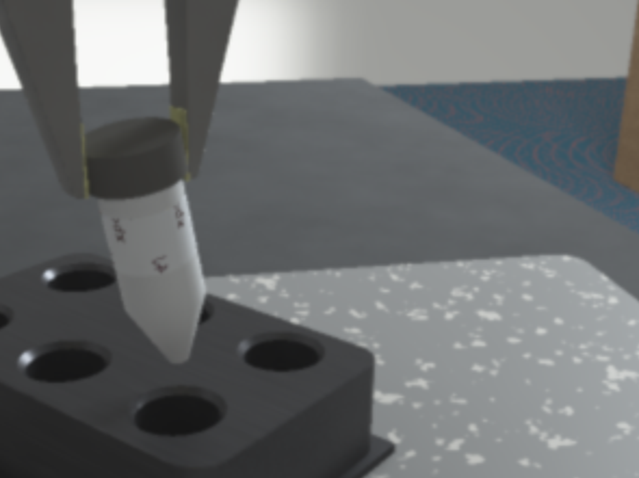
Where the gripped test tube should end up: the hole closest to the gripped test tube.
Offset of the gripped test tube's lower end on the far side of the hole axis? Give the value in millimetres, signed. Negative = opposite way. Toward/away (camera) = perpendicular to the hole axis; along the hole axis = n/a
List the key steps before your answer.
Tip at [179, 358], hole at [177, 409]
Gap along the axis ≈ 7.8 mm
Pushed straight in, it lands at [179, 381]
Its miss has a component of 27.9 px further from the camera
Scale that way ≈ 1.73 px/mm
Offset = 27.9 / 1.73 = 16.1 mm
So: 16.1
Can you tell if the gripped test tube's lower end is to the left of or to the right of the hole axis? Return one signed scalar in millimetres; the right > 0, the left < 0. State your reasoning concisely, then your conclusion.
Tip at [179, 358], hole at [177, 409]
Gap along the axis ≈ 7.8 mm
Pushed straight in, it lands at [179, 381]
Its miss has a component of 2.8 px to the right
Scale that way ≈ 3.54 px/mm
Offset = 2.8 / 3.54 = 0.8 mm
So: 0.8
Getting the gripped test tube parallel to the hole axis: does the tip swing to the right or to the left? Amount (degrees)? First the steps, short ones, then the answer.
Tip at [179, 358]
50 mm back along its center line: [143, 205]
If it were straight, that would be at [175, 195]
The difference has a component of 32.1 px to the left
At about 3.74 px/mm, that's 32.1 / 3.74 = 8.6 mm
Its back end leans asin(8.6 / 50) = 10° that way, so its tip points to the right
So: left, 10°
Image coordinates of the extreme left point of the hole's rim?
[133, 411]
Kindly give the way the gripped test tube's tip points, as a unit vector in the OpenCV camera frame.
[0.12, 0.88, 0.46]
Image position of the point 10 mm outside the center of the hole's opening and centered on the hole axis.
[176, 377]
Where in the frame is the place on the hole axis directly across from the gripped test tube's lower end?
[176, 385]
